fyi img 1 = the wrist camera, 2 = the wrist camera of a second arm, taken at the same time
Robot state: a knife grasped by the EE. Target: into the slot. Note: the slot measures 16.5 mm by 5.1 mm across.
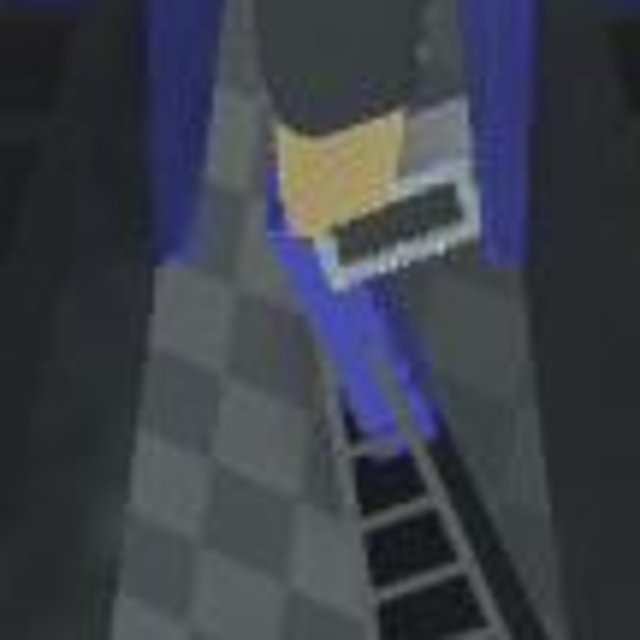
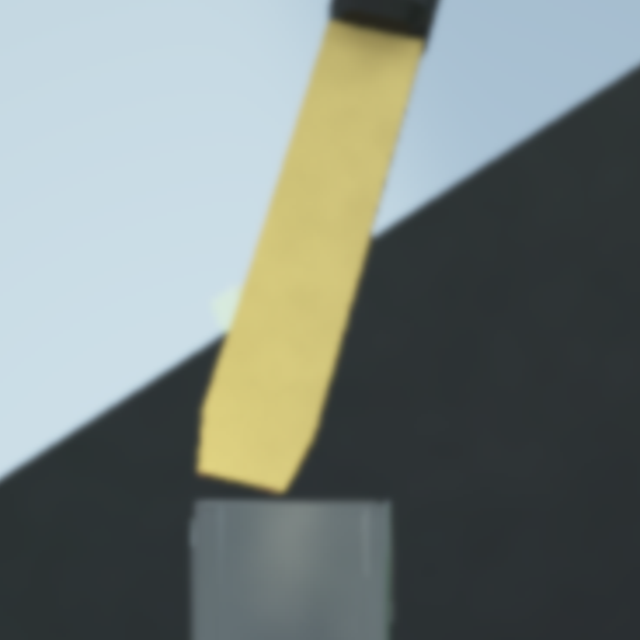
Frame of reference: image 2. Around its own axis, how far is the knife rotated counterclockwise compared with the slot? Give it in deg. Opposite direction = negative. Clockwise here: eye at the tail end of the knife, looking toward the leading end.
-1.0

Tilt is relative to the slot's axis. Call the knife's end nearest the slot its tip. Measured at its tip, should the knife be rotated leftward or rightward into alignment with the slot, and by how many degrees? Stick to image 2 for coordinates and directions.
Rightward, 14.1°

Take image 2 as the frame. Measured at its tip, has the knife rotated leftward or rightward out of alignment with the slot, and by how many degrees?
Leftward, 14.1°

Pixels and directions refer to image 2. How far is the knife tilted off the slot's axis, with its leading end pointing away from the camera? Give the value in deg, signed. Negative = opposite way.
-20.7

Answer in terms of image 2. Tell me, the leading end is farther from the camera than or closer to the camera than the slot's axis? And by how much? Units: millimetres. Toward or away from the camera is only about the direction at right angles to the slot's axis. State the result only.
Farther, 4 mm

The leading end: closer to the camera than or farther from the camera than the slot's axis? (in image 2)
Farther

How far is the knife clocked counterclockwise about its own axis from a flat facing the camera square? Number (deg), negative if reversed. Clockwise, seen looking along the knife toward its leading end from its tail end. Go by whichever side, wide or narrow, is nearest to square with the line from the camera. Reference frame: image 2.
-8.7
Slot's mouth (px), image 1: (396, 223)
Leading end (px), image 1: (339, 219)
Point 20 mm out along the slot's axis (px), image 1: (384, 264)
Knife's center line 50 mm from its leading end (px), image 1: (340, 127)
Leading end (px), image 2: (241, 482)
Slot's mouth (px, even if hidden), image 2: (292, 506)
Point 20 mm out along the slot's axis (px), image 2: (294, 330)
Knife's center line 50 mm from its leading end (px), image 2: (339, 155)
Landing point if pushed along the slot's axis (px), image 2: (241, 510)
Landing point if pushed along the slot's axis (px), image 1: (342, 213)

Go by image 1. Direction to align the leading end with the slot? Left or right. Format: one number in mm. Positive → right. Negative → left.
+7

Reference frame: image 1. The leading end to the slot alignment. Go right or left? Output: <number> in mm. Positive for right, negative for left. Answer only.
+7
